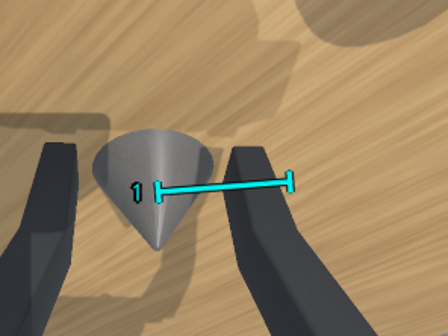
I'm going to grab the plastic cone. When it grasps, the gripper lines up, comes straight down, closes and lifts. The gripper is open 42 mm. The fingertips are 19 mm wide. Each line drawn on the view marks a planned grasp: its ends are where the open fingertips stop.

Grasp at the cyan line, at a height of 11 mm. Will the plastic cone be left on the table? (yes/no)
yes
